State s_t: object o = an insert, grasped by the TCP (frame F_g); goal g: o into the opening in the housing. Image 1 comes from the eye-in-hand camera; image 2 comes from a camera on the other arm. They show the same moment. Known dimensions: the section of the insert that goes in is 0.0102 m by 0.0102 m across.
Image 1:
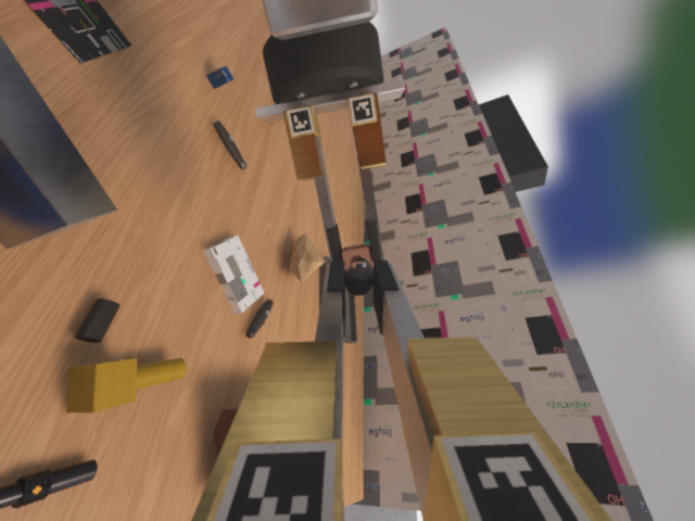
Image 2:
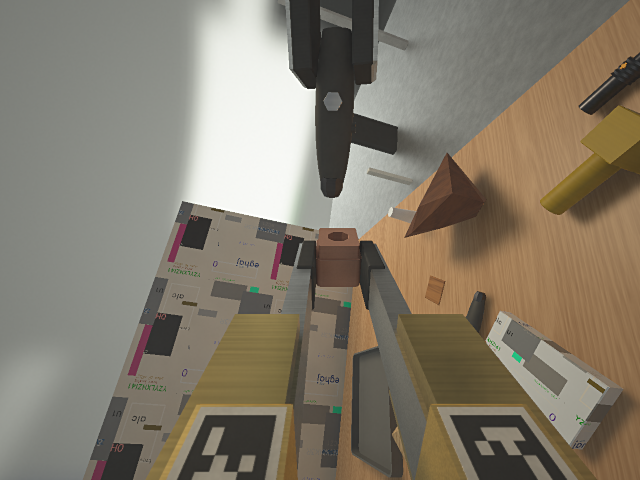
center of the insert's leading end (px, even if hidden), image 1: (361, 264)
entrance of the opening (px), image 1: (357, 262)
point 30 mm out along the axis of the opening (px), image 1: (356, 268)
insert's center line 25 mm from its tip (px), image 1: (360, 272)
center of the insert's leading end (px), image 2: (331, 195)
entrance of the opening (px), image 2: (338, 236)
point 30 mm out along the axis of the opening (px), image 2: (339, 178)
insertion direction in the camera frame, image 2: [0.00, 0.87, 0.49]
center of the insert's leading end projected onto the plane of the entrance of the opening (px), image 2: (331, 236)
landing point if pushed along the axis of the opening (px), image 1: (362, 260)
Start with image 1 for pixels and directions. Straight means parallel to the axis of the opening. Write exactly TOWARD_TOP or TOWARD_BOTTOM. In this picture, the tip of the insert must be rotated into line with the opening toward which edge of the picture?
TOWARD_BOTTOM
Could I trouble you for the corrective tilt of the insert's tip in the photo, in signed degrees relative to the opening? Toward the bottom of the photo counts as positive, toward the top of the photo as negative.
+2°
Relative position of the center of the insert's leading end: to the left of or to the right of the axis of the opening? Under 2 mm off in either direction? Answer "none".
right
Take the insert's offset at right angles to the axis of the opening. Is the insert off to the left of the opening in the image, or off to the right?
It's off to the right.
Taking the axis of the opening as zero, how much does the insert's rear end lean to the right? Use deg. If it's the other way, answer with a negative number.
-1
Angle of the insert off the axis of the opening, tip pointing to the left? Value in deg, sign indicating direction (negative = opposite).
-1
